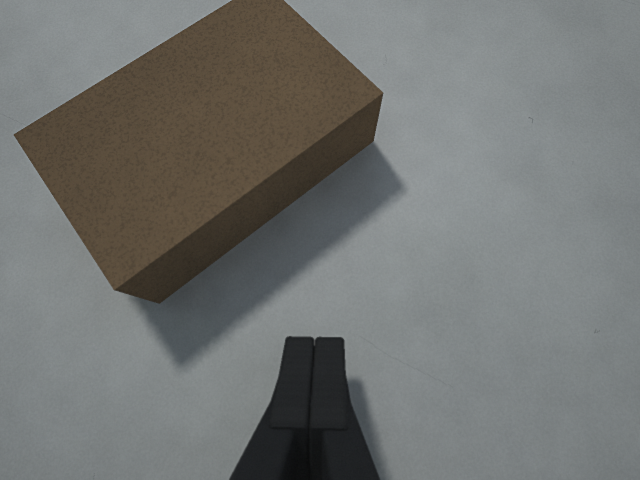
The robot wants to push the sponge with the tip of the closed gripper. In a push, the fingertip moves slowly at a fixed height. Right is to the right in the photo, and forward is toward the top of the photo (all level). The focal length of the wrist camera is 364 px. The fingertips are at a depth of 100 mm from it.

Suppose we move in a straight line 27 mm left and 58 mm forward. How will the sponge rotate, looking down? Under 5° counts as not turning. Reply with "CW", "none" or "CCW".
none

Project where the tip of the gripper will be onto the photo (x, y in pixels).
[234, 176]

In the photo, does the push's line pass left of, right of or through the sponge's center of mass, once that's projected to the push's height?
Through it
